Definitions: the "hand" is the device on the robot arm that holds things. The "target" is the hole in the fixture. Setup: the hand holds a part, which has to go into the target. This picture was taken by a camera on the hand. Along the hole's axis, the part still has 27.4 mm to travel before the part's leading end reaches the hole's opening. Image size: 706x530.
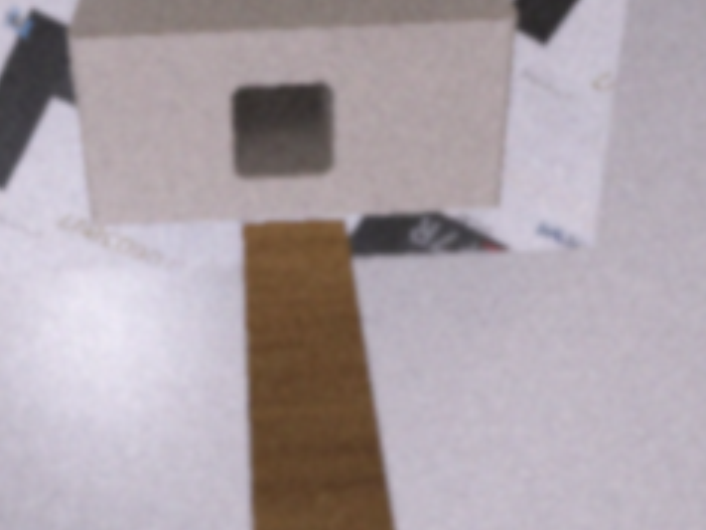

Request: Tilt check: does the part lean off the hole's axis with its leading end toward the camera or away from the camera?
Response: toward

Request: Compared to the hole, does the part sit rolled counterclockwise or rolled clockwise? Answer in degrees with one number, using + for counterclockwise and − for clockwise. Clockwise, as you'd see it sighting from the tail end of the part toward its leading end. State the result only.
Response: 0

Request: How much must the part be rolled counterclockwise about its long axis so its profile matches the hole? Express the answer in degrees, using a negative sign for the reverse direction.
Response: 0

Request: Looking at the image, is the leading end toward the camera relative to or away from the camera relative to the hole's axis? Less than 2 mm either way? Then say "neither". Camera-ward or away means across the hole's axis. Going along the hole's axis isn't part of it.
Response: away

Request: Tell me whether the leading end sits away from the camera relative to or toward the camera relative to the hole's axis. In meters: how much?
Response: away, 0.0045 m
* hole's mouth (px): (283, 131)
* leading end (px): (294, 261)
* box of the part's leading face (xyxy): [241, 217, 346, 302]
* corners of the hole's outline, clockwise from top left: (230, 87), (333, 82), (333, 174), (235, 178)
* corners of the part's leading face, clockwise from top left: (241, 222), (346, 217), (344, 298), (245, 302)
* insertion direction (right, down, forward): [-0.02, -0.50, 0.86]
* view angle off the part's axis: 38°
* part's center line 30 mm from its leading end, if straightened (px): (313, 421)
